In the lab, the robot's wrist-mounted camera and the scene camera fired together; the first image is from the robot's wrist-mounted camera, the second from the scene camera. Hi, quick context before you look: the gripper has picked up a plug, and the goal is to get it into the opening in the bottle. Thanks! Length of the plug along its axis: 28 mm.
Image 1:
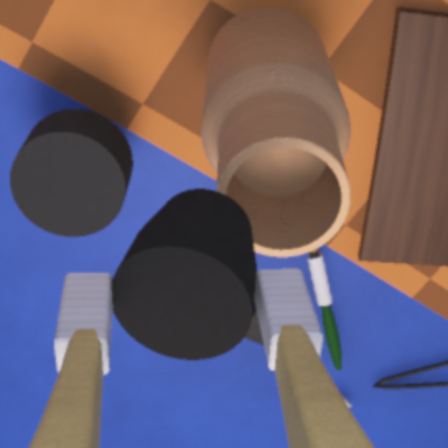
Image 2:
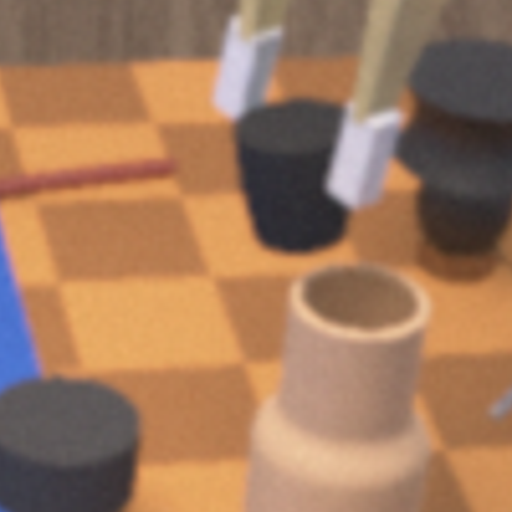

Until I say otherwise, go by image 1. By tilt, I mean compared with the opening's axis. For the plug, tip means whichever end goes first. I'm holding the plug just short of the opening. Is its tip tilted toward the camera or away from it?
Toward the camera.

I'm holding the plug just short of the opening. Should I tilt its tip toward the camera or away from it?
Away from the camera.

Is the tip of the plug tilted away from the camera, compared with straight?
No

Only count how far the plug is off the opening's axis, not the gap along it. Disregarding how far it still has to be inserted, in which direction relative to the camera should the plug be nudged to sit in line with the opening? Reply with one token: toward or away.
toward

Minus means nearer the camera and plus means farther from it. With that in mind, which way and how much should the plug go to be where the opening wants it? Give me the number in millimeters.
-2.1 mm

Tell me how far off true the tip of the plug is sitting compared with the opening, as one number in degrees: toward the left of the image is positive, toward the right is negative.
-8°

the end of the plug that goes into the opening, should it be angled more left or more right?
left

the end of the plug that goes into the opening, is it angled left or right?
right

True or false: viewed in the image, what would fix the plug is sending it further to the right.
True

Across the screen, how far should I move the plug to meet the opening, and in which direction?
18.7 mm to the right

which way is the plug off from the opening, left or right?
left
